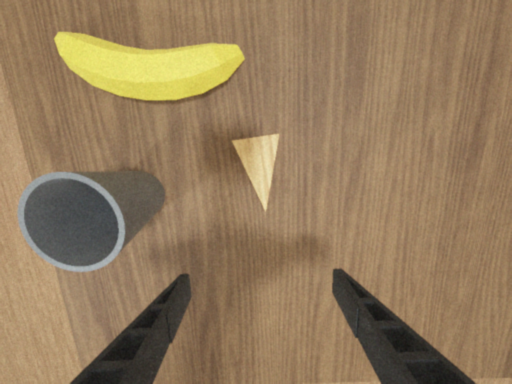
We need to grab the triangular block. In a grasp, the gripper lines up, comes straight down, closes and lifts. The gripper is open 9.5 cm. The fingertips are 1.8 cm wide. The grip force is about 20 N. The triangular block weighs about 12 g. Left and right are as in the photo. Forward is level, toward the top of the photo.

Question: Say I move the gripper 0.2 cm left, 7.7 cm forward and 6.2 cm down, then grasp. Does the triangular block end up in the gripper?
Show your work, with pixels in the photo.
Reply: Open fingertips: (204, 162) and (312, 158)
Their height above the table: 0.8 cm
Way in: clear.
The fingers overlap it by 0.7 cm from their tips.
Width at the pads: 3.1 cm
Once gripped, the pads press on it about 15° from head-on.
Weight: about 12 g
Center of mass: (259, 162), 0.2 cm horizontally from the middle of where it's gripped
The pads can hold that.
Answer: Yes.

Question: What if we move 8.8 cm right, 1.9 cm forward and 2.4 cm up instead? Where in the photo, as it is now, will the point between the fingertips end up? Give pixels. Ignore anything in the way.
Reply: (424, 279)

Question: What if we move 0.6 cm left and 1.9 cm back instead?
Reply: (252, 307)

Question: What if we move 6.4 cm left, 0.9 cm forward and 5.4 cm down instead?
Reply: (189, 236)

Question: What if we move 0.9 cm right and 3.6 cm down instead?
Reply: (271, 256)
